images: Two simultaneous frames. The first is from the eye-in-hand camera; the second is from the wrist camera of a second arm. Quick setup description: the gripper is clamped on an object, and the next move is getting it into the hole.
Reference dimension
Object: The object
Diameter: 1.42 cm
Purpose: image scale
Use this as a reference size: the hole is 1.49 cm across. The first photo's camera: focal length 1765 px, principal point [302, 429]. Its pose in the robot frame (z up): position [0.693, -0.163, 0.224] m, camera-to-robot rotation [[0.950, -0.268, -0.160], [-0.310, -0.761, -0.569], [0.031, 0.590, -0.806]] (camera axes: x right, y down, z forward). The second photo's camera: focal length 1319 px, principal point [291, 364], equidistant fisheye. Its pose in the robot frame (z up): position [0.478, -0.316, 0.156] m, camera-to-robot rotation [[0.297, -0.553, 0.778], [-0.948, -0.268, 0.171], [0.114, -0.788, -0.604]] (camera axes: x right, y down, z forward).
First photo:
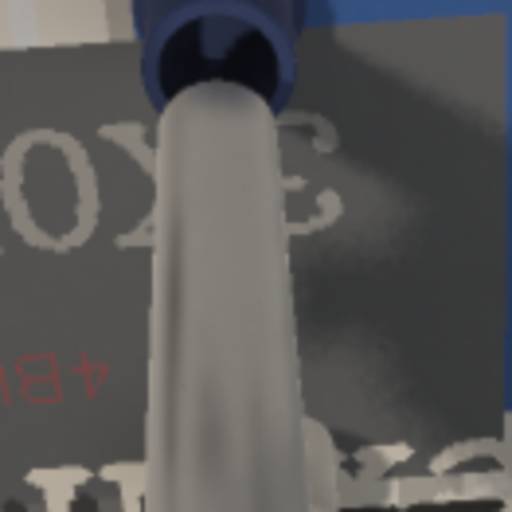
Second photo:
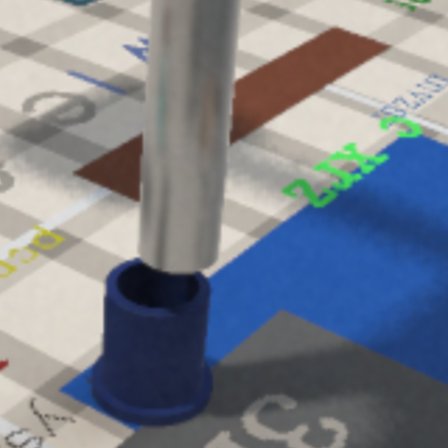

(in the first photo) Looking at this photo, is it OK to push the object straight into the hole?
Not yet. Shift the object 4.2 mm nearer to the camera. Then slide it straight in.
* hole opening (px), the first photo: [218, 71]
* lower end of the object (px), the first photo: [217, 136]
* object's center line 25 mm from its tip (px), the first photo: [220, 235]
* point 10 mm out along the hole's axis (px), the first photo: [218, 108]
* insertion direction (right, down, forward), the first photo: [-0.03, -0.59, 0.81]
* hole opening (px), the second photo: [157, 284]
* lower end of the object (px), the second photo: [178, 251]
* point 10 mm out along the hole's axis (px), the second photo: [161, 236]
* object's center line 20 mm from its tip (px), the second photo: [185, 147]
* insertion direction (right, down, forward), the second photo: [-0.11, 0.79, 0.60]
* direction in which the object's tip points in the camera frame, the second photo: [-0.10, 0.81, 0.58]
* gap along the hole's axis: 9.0 mm
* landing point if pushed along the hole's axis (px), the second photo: [175, 294]
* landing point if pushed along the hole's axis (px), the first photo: [218, 103]
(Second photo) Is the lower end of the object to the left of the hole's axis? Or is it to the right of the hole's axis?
right
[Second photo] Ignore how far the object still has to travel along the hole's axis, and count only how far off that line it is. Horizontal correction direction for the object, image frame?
left
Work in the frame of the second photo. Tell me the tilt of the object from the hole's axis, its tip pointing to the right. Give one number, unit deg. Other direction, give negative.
1
